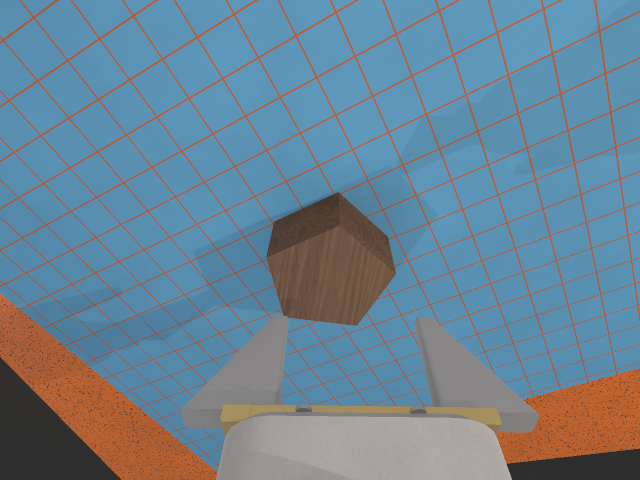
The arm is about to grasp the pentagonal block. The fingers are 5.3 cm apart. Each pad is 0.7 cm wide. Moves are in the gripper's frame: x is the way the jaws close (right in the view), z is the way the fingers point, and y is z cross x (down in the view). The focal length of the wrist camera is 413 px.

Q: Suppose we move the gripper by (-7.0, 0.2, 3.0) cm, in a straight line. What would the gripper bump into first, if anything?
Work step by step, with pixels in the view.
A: Path of the gripper's tip: (351, 321) to (203, 279)
Height above the table: 7.7 cm to 4.7 cm
Nothing is in the way.
Answer: Nothing
